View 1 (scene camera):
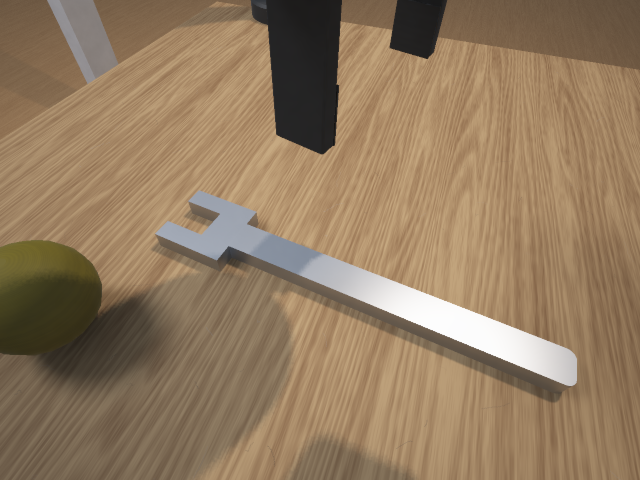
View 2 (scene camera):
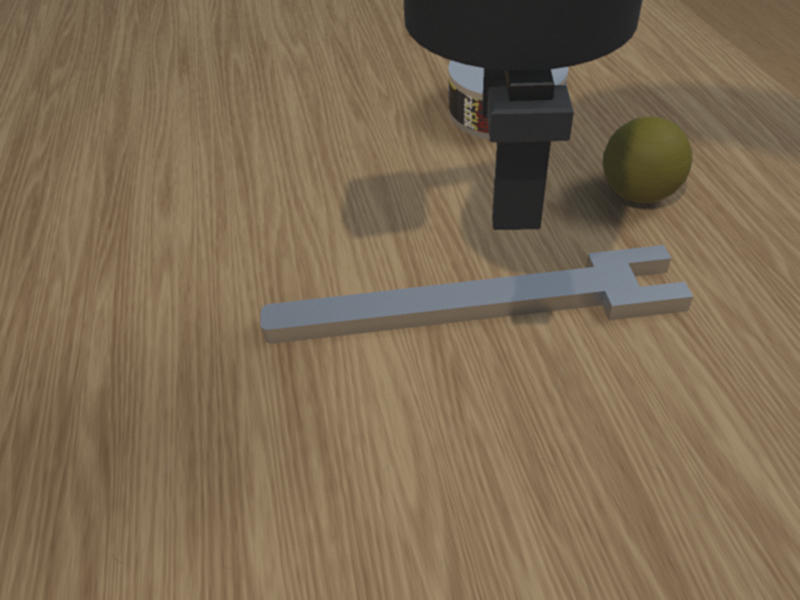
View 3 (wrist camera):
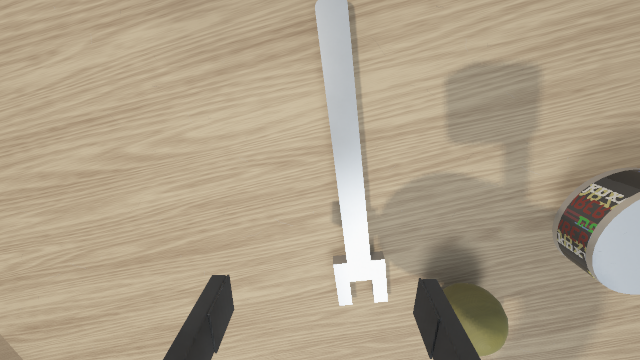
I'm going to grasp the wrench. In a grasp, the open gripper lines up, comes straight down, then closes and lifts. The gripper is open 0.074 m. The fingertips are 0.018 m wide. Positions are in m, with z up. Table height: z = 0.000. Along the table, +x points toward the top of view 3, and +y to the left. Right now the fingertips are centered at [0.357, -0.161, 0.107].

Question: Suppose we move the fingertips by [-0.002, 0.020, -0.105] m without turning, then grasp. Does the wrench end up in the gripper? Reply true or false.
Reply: false
